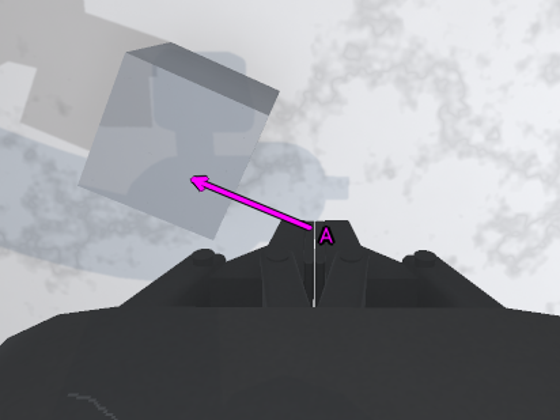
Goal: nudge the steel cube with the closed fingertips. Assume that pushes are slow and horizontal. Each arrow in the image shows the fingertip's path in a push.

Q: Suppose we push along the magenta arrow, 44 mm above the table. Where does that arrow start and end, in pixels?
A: From (309, 227) to (193, 179)

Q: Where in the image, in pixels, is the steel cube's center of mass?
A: (190, 132)

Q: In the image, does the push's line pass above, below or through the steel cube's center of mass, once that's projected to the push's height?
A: Below it

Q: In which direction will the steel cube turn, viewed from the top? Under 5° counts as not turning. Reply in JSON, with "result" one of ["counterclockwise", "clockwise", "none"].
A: {"result": "clockwise"}
